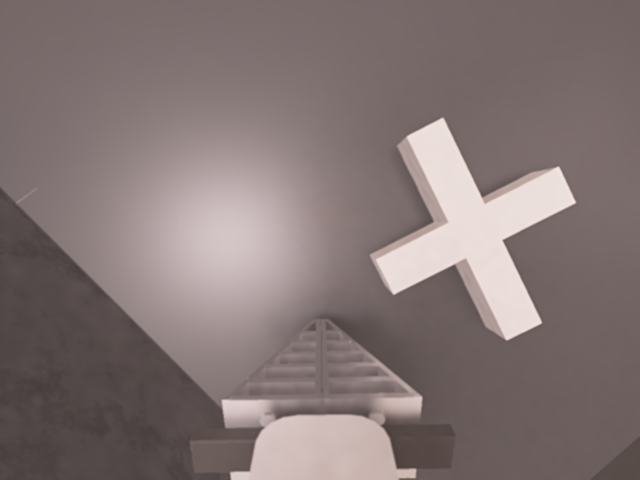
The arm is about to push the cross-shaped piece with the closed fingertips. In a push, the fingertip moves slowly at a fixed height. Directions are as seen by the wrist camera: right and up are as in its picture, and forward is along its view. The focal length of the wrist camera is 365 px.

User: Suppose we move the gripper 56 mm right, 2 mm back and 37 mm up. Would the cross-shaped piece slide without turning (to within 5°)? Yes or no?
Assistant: Yes

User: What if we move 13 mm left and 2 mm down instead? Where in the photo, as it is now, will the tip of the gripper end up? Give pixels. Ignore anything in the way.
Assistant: (295, 334)

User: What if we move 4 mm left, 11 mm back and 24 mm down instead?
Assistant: (312, 385)
